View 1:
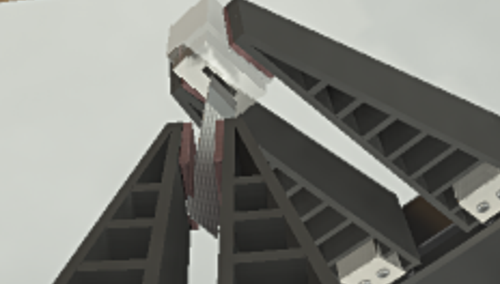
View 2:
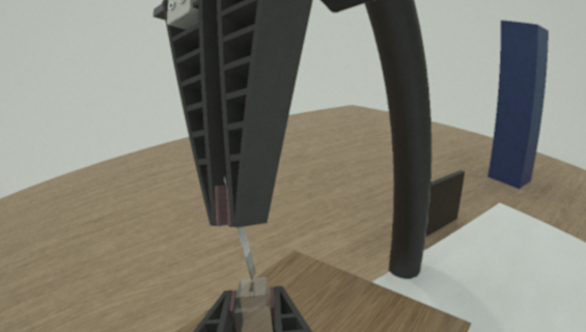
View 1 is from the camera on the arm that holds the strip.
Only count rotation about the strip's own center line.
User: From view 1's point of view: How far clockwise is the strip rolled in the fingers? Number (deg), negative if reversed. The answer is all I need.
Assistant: -32.2
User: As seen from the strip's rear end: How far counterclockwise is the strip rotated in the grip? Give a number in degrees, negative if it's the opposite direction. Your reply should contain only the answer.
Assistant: 32.2
